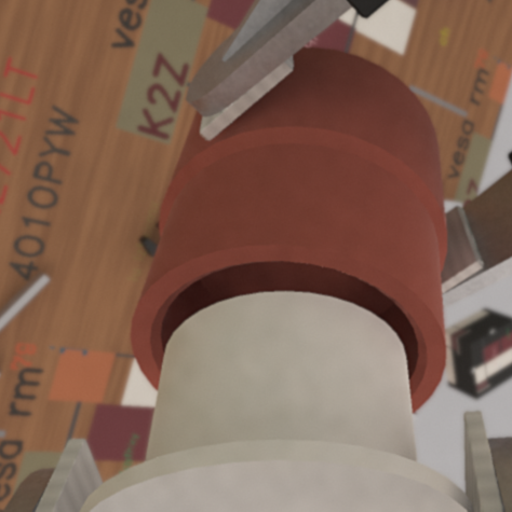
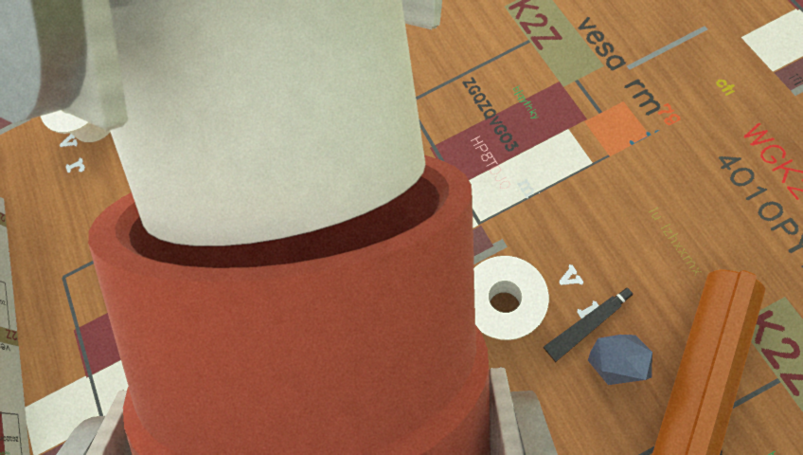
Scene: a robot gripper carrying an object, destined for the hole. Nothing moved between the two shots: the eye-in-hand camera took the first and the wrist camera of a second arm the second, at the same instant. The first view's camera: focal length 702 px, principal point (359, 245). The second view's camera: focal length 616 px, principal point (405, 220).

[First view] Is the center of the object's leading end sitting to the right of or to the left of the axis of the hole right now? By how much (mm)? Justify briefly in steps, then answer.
Leading end at (286, 369), hole at (289, 359)
Gap along the axis ≈ 1.6 mm
Pushed straight in, it lands at (288, 359)
Its miss has a component of 1.4 px to the left
Scale that way ≈ 7.44 px/mm
Offset = 1.4 / 7.44 = 0.2 mm
Final answer: 0.2 mm left
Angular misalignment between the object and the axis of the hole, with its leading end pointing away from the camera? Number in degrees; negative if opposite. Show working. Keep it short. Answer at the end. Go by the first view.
If it were straight, the object would be seen about 53° from end-on
It's seen about 56° from end-on
Its rear end leans 56 - 53 = 3° further from the camera, so its leading end points nearer to the camera
Final answer: -3
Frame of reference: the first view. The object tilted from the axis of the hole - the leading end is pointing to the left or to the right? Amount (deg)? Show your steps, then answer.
Leading end at (286, 369)
10 mm back along its center line: (284, 437)
If it were straight, that would be at (278, 435)
The difference has a component of 6.6 px to the right
At about 8.15 px/mm, that's 6.6 / 8.15 = 0.8 mm
Its rear end leans asin(0.8 / 10) = 5° that way, so its leading end points to the left
Final answer: 5° left
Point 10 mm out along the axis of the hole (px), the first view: (281, 423)
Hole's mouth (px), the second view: (288, 196)
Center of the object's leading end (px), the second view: (287, 182)
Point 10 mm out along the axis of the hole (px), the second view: (276, 109)
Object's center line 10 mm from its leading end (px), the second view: (266, 96)
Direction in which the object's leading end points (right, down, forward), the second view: [0.15, 0.91, 0.39]
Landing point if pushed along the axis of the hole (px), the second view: (289, 195)
